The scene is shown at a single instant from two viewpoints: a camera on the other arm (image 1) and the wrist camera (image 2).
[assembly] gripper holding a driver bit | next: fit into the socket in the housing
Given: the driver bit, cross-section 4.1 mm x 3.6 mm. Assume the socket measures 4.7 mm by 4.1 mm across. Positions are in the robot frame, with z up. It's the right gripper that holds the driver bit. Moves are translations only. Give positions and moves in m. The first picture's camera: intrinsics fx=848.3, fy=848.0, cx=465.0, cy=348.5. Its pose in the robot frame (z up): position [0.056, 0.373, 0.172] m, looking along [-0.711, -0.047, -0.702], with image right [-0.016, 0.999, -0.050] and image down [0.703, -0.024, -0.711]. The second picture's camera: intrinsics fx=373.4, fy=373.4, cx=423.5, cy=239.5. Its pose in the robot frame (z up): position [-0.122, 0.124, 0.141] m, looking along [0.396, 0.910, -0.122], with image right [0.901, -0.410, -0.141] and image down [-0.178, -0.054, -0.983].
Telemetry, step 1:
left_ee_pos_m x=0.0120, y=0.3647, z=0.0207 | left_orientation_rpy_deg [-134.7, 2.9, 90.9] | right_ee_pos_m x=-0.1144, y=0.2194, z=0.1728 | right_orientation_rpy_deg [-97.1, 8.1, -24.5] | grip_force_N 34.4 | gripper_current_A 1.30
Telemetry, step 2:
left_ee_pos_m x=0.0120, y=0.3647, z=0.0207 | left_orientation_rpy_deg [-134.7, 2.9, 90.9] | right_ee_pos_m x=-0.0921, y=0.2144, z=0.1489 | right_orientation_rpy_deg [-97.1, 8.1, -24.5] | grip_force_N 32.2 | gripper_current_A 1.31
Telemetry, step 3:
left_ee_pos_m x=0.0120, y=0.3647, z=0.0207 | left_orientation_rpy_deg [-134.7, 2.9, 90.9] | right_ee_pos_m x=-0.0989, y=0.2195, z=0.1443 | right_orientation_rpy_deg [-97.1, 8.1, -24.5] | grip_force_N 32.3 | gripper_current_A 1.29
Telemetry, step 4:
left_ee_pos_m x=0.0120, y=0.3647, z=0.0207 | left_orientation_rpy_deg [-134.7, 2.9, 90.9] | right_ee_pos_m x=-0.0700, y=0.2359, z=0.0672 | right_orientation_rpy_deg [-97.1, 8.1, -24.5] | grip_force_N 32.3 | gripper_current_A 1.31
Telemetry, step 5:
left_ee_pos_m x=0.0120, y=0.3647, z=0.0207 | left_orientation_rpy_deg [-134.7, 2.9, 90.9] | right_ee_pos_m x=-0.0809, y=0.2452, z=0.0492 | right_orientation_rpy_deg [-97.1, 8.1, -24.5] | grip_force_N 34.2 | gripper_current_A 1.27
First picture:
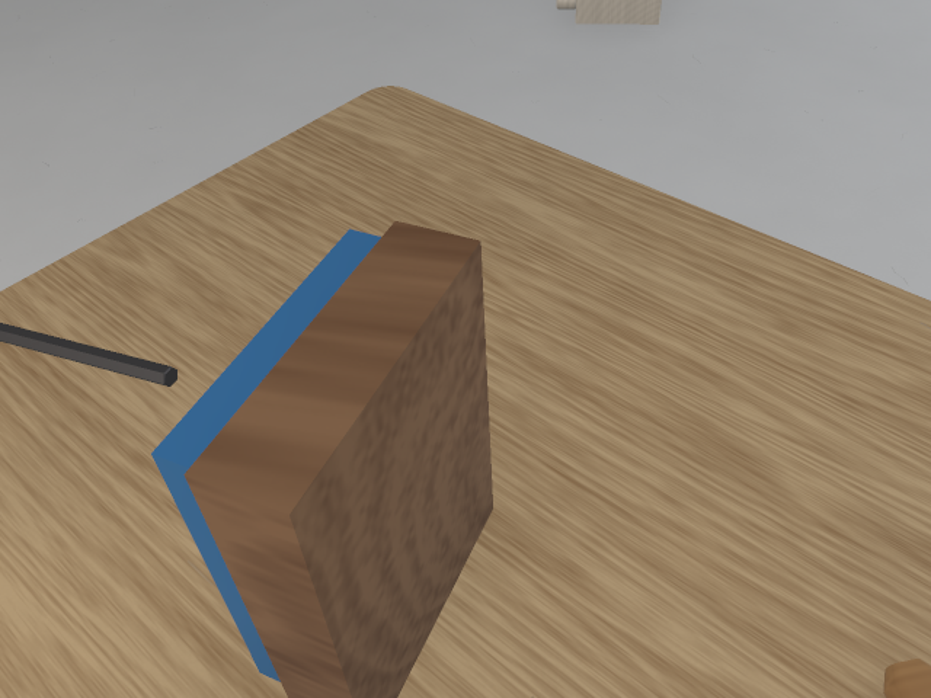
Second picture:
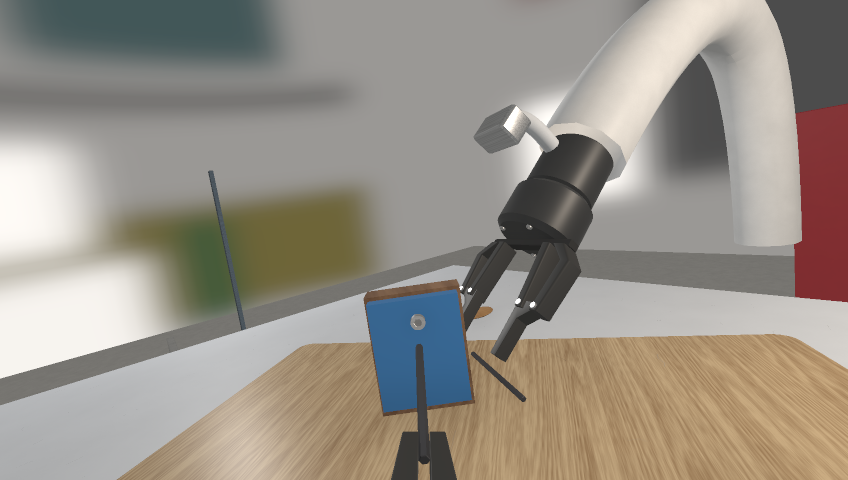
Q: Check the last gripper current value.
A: 1.27 A
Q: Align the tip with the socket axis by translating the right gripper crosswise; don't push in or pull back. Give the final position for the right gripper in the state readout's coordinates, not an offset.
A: x=-0.0807, y=0.2451, z=0.0553
